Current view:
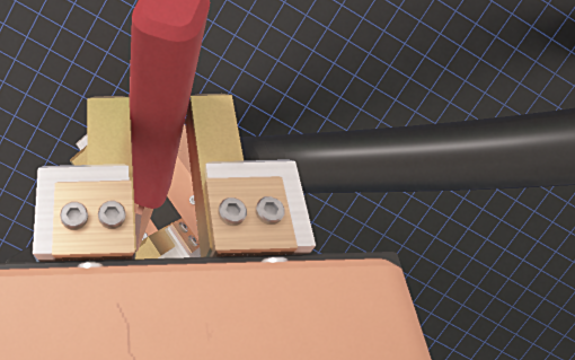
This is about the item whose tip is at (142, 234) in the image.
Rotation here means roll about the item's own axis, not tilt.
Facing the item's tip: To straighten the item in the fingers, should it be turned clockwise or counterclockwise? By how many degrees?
23° clockwise
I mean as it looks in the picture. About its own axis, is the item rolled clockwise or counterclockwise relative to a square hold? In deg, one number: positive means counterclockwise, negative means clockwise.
-23
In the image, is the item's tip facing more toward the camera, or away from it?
away
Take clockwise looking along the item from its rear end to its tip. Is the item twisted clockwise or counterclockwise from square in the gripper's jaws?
clockwise
